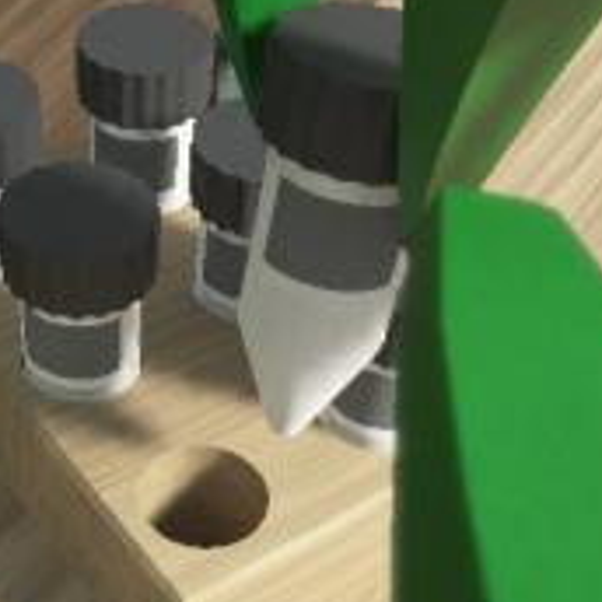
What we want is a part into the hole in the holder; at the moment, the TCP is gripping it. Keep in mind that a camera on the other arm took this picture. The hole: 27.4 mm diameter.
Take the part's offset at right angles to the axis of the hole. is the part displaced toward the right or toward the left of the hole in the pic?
toward the right
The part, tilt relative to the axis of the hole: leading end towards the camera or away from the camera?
Towards
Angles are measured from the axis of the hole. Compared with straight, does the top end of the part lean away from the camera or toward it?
away
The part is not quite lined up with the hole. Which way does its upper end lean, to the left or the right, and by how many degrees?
To the right, 4°
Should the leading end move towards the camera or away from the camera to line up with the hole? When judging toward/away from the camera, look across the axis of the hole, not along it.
Towards
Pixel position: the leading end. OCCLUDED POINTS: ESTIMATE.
[284, 424]
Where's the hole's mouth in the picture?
[203, 495]
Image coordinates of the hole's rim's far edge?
[211, 446]
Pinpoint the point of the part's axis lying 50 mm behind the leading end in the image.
[344, 189]
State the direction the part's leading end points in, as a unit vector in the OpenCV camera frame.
[-0.12, 0.72, 0.69]
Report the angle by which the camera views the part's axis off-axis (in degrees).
52°
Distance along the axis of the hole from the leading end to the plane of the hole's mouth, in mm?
20.6 mm
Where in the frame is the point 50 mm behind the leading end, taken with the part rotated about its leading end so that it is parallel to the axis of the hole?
[322, 210]
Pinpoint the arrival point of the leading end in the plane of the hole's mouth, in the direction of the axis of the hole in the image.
[272, 492]
